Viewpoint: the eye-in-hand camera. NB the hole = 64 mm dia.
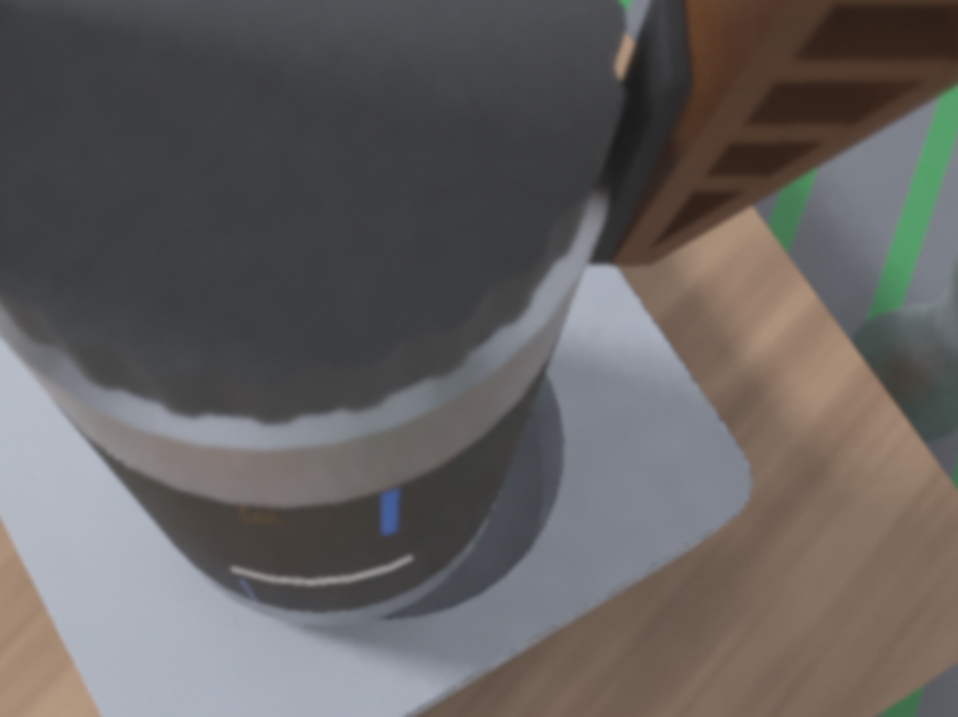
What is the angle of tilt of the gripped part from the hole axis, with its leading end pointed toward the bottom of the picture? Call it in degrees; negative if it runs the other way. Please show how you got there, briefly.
Leading end at (326, 449)
50 mm back along its center line: (313, 366)
If it were straight, that would be at (319, 366)
The difference has a component of 0.2 px toward the bottom of the picture
At about 6.73 px/mm, that's 0.2 / 6.73 = 0.0 mm
Its top leans asin(0.0 / 50) = 0° that way
So: 0
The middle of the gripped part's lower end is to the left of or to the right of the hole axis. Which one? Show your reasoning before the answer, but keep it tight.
Leading end at (326, 449), hole at (387, 440)
Gap along the axis ≈ 5.7 mm
Pushed straight in, it lands at (327, 456)
Its miss has a component of 60.3 px left
Scale that way ≈ 5.55 px/mm
Offset = 60.3 / 5.55 = 10.9 mm
So: left
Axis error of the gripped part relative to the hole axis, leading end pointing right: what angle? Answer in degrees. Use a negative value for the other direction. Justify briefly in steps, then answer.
Leading end at (326, 449)
50 mm back along its center line: (313, 366)
If it were straight, that would be at (319, 366)
The difference has a component of 5.8 px left
At about 7.04 px/mm, that's 5.8 / 7.04 = 0.8 mm
Its top leans asin(0.8 / 50) = 1° that way, so its leading end points right
So: 1
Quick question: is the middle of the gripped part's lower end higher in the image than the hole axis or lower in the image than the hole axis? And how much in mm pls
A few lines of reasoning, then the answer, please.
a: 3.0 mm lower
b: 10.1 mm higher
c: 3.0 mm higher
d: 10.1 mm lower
Leading end at (326, 449), hole at (387, 440)
Gap along the axis ≈ 5.7 mm
Pushed straight in, it lands at (327, 456)
Its miss has a component of 16.4 px toward the bottom of the picture
Scale that way ≈ 5.4 px/mm
Offset = 16.4 / 5.4 = 3.0 mm
So: a
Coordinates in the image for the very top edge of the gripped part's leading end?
(328, 295)
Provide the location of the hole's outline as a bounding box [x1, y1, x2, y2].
[211, 276, 563, 617]
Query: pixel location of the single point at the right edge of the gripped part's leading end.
(490, 449)
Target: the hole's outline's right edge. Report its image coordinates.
(564, 440)
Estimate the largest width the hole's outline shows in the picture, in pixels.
353 px
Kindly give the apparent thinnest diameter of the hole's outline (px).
341 px
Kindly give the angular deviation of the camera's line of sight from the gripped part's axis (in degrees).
14°
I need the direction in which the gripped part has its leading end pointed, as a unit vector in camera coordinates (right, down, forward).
[0.01, 0.31, 0.95]
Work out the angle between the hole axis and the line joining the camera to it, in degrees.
14°
